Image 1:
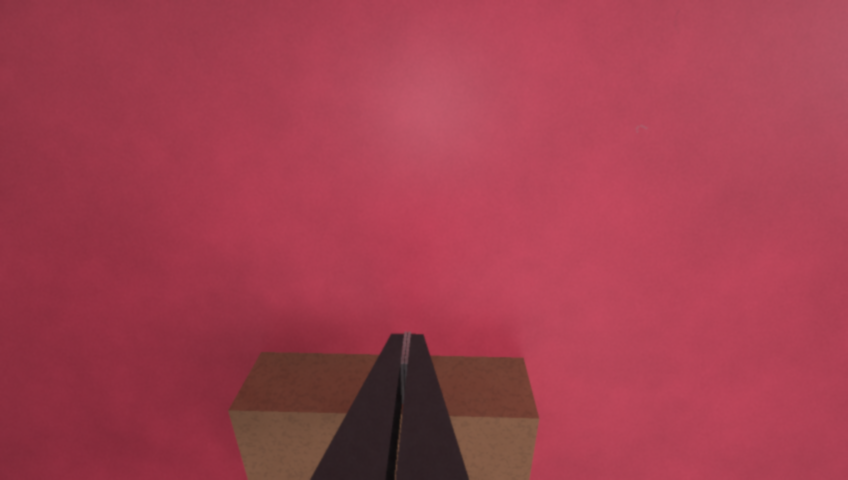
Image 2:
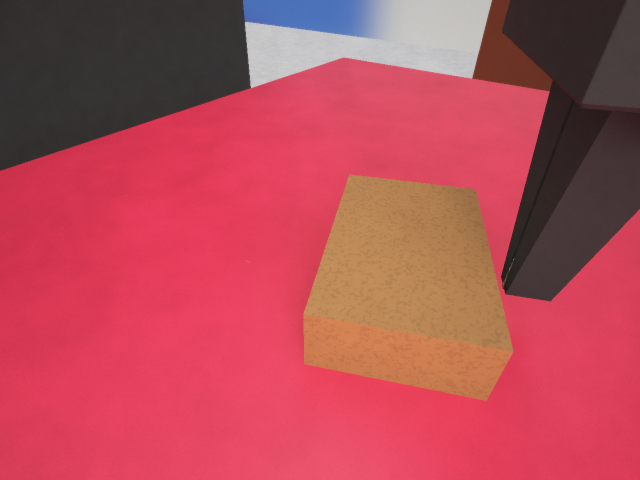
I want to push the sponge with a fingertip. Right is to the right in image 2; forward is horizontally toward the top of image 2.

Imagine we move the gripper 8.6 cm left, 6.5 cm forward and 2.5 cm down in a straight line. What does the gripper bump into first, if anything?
The sponge
